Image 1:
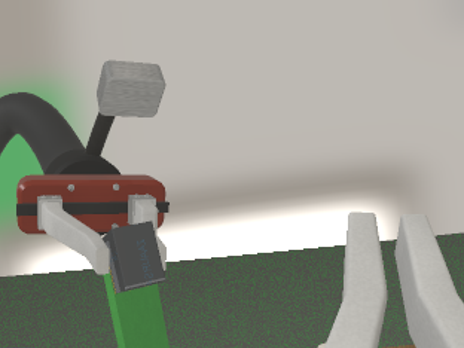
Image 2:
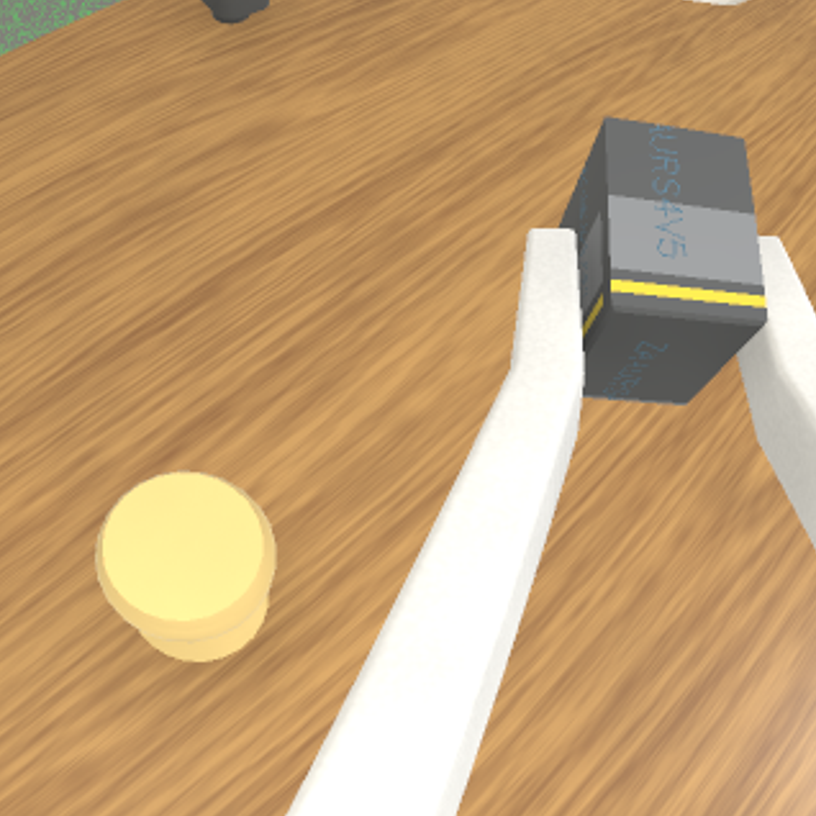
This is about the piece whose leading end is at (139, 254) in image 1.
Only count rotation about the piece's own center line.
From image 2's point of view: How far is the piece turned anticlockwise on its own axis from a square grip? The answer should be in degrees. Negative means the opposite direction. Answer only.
-9
